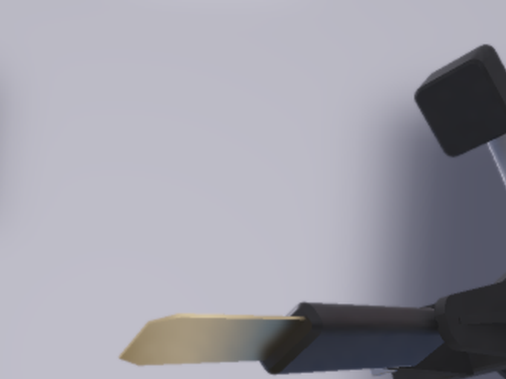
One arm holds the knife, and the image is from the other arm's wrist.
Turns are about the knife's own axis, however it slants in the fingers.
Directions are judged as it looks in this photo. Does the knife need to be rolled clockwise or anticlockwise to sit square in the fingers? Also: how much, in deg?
clockwise, 24°
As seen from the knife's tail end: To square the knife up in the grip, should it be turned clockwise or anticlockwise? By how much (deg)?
anticlockwise, 24°
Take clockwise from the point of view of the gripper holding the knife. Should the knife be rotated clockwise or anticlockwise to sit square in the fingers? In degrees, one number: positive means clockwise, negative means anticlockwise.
-24
